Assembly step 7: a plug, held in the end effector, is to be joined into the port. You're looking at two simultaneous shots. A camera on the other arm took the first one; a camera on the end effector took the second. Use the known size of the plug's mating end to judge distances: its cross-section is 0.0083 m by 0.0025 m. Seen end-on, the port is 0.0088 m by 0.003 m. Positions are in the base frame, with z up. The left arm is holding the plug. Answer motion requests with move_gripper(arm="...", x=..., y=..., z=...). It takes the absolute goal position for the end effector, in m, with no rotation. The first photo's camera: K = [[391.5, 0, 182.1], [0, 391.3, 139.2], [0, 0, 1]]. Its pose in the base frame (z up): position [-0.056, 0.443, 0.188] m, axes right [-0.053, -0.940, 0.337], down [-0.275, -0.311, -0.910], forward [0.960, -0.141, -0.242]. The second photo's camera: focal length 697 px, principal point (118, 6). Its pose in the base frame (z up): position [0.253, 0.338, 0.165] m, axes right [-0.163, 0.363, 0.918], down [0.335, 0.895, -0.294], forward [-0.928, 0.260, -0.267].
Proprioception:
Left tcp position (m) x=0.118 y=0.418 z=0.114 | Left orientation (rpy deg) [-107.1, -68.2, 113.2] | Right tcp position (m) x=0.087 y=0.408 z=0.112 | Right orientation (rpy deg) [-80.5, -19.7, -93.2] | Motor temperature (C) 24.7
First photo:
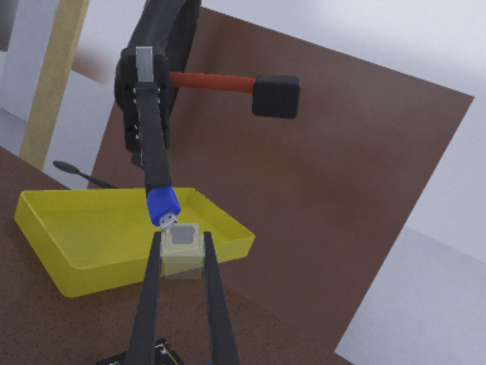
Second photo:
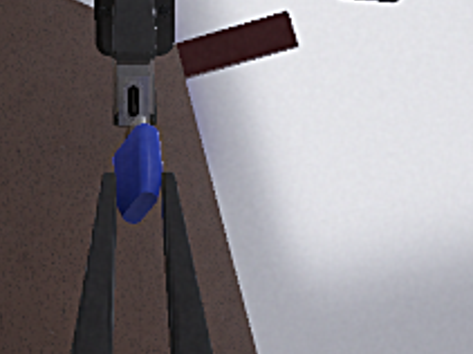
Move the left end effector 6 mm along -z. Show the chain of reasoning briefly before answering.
Now at x=0.118 y=0.418 z=0.114
Move by x=0.000 y=0.000 z=-0.006
x: 0.118 + 0.000 = 0.118
y: 0.418 + 0.000 = 0.418
z: 0.114 - 0.006 = 0.108
Final answer: move_gripper(arm="left", x=0.118, y=0.418, z=0.108)
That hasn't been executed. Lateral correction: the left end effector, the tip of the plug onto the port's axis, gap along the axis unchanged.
move_gripper(arm="left", x=0.118, y=0.413, z=0.116)
